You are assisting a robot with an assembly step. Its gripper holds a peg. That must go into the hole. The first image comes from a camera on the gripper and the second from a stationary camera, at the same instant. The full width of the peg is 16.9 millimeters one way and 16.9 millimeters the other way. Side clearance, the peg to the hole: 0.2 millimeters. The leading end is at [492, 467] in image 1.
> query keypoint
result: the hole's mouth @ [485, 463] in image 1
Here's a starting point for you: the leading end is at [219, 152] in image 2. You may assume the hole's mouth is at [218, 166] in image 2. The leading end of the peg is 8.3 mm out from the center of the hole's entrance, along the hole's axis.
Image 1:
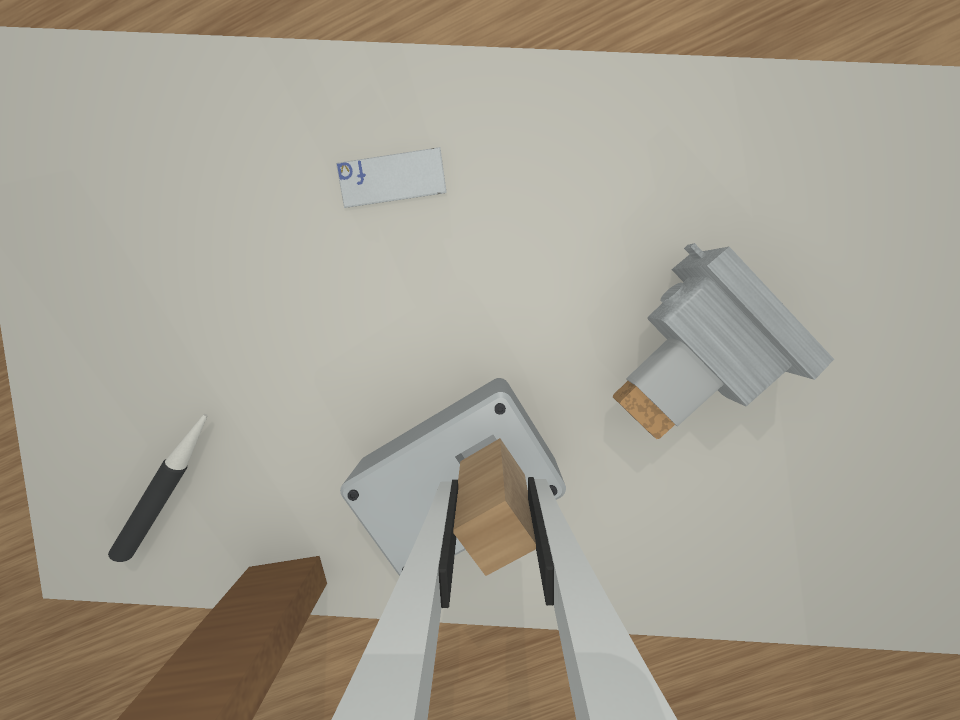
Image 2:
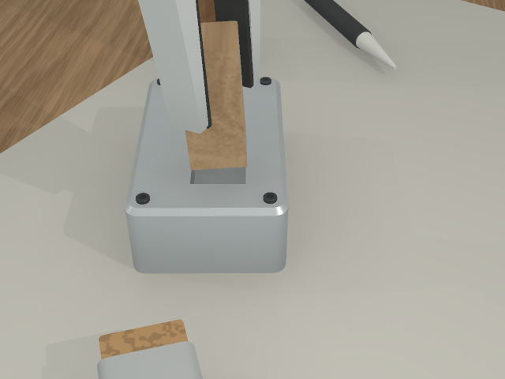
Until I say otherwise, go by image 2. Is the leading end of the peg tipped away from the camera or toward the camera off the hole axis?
Toward

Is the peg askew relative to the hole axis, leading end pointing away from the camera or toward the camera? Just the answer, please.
Toward

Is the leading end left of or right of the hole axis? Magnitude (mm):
Right, 0.3 mm

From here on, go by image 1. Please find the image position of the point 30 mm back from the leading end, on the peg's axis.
[494, 518]

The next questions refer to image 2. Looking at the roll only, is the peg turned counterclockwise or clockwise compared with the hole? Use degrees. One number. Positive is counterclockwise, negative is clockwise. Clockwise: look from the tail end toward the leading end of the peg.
1

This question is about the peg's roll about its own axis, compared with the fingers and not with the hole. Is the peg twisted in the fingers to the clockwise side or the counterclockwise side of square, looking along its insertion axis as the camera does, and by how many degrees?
the counterclockwise side, 31 degrees

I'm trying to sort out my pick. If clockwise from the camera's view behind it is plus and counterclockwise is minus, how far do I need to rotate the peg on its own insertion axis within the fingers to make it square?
31°

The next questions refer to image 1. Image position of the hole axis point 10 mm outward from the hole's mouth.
[485, 475]

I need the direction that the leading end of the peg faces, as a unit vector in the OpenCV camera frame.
[0.01, -0.23, 0.97]

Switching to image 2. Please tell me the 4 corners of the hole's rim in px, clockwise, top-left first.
[193, 150], [245, 150], [245, 183], [190, 184]

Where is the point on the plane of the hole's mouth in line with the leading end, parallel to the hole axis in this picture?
[220, 173]

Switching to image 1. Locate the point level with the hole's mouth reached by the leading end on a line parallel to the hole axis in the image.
[492, 458]

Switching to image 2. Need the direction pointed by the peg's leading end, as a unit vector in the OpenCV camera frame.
[0.06, 0.78, 0.62]

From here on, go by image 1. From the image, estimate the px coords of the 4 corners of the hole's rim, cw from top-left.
[454, 456], [493, 434], [516, 470], [478, 492]

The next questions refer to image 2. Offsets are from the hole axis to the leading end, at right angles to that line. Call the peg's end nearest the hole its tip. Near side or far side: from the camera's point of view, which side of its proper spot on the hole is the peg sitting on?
Near side

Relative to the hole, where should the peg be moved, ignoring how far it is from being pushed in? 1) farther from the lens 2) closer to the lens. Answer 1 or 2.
1

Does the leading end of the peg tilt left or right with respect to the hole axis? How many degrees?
Right, 3 deg

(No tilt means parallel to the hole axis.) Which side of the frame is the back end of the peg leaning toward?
Left

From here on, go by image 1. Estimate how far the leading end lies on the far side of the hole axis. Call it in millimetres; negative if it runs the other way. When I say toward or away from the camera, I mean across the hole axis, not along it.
-2.2

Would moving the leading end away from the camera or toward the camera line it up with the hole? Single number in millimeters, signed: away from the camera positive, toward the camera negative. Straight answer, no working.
2.2
